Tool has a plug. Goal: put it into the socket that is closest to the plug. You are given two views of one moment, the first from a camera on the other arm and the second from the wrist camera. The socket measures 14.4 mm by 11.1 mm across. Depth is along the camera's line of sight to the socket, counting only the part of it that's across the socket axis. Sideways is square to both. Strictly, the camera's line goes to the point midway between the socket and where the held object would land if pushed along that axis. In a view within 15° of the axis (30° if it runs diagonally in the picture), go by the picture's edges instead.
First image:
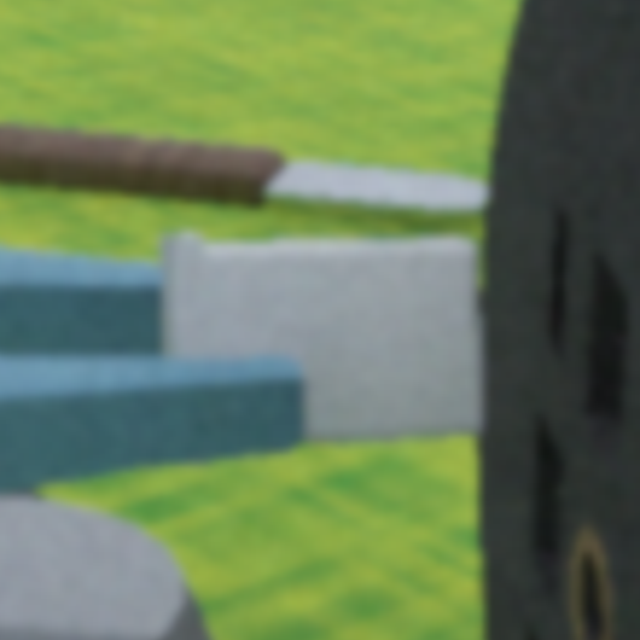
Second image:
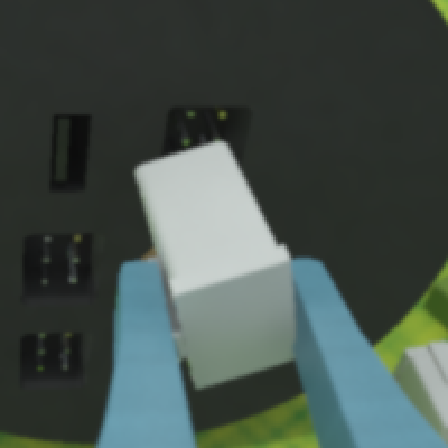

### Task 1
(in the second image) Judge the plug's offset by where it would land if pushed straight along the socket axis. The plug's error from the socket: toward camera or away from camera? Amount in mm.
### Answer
Toward camera, 2.5 mm.
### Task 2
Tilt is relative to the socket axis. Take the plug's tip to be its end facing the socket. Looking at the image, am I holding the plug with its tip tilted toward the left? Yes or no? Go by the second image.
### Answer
Yes
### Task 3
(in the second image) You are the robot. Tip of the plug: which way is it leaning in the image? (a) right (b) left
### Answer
b
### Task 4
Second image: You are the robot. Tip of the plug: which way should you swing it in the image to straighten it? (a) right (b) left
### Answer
a
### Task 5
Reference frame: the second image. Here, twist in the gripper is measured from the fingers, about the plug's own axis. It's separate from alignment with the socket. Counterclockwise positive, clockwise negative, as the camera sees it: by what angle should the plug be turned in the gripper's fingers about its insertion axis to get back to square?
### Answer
-18.1°
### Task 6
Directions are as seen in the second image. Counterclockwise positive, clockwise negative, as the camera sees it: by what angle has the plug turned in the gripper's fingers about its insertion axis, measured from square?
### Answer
18.1°
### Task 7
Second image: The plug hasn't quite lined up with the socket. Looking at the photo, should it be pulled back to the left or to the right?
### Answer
It should be pulled back to the right.
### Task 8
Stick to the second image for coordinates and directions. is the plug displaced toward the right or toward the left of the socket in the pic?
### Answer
toward the left
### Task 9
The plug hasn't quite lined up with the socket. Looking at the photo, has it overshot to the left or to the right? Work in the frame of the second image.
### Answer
It has overshot to the left.
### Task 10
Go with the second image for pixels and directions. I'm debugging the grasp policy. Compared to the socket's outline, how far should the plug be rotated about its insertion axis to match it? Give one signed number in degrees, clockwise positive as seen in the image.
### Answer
18.1°
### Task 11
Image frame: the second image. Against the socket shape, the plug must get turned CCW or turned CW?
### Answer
CW
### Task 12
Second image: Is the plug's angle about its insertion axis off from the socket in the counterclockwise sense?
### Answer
Yes.
